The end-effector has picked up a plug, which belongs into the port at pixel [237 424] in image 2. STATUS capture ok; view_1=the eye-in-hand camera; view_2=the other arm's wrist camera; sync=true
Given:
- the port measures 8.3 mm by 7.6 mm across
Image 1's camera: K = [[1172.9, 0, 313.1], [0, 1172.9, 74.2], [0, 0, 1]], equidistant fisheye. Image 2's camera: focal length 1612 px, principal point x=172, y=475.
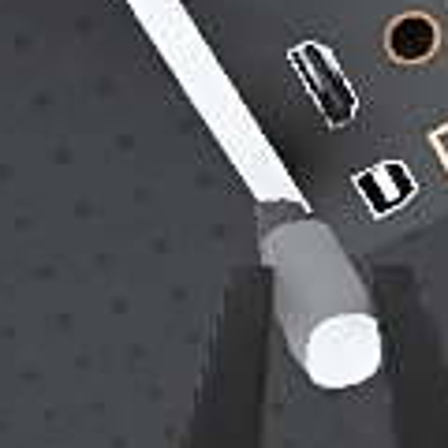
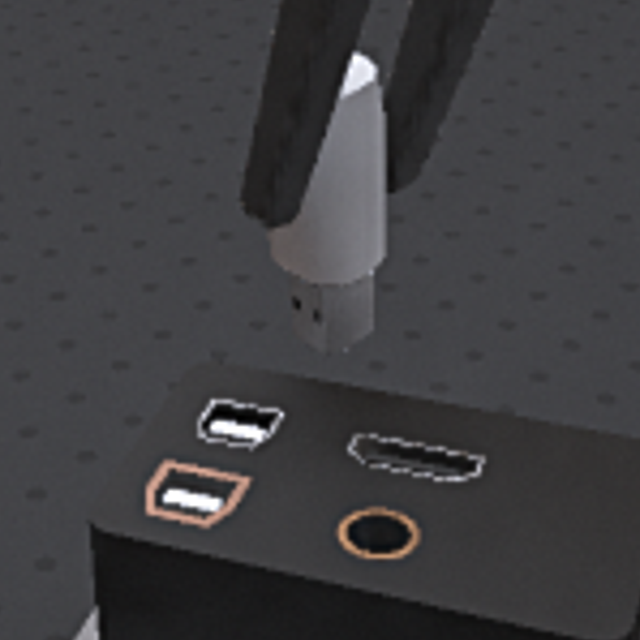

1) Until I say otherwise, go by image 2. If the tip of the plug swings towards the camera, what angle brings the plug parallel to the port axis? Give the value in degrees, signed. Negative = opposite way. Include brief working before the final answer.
Tip at x=329, y=332
20 mm back along its center line: x=325, y=199
If it were straight, that would be at x=334, y=186
The difference has a component of 11.4 px towards the camera
At about 3.86 px/mm, that's 11.4 / 3.86 = 3.0 mm
Its tail end leans asin(3.0 / 20) = 9° that way, so its tip points away from the camera
So: 9
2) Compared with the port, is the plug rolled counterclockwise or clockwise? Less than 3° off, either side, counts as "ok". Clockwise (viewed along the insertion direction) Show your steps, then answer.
Across its tip, its midline runs from x=308, y=346 to x=350, y=318
Matched to the port, that would run from x=320, y=350 to x=338, y=314
So it's rolled about 28° clockwise
So: clockwise
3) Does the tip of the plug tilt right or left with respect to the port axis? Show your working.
Tip at x=329, y=332
20 mm back along its center line: x=325, y=199
If it were straight, that would be at x=334, y=186
The difference has a component of 9.1 px left
At about 8.61 px/mm, that's 9.1 / 8.61 = 1.1 mm
Its tail end leans asin(1.1 / 20) = 3° that way, so its tip points right
So: right
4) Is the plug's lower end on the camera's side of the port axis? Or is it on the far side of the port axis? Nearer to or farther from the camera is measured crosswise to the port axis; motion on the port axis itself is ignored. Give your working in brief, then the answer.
Image 2: tip at x=329, y=332, port at x=237, y=424
Image 1: tip at x=279, y=220, port at x=387, y=186
Let g be the gap along the axis, d the offset away from image 2's camera, and s the offset to the right in image 2
s ≈ 11.2 mm
In image 2 it looks 11.3 mm out along the axis: 0.82 g + 0.57 d - 0.02 s = 11.3
In image 1 it looks -17.8 mm across the axis (right is positive): -0.88 d - 0.47 s = -17.8
Solving: g = 4.2 mm, d = 14.2 mm
So: far side
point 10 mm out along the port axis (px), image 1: x=398, y=219
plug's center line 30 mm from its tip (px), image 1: x=330, y=323
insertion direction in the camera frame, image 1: [-0.12, -0.43, 0.89]
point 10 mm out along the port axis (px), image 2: x=236, y=353
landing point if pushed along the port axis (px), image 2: x=328, y=361
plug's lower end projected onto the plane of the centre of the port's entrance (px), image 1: x=276, y=206
